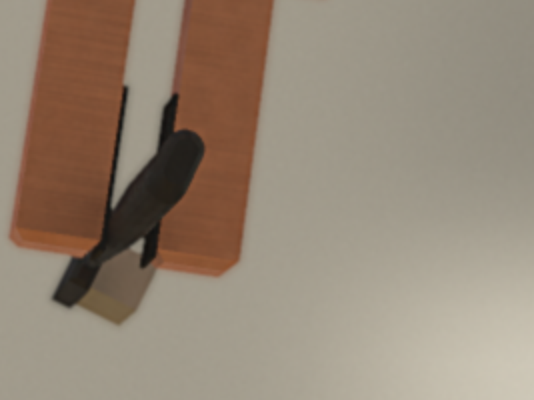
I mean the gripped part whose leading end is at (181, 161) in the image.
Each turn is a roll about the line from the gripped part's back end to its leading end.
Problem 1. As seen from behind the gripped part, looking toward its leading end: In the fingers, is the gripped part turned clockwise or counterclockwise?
Counterclockwise
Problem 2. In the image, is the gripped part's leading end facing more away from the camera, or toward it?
Toward
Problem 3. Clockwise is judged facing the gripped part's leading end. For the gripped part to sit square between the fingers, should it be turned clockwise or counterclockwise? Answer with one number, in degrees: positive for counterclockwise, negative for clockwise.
18
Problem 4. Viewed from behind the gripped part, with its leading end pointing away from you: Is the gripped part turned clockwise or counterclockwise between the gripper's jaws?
Counterclockwise
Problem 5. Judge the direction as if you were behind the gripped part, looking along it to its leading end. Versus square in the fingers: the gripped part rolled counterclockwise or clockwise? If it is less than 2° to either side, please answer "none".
Counterclockwise
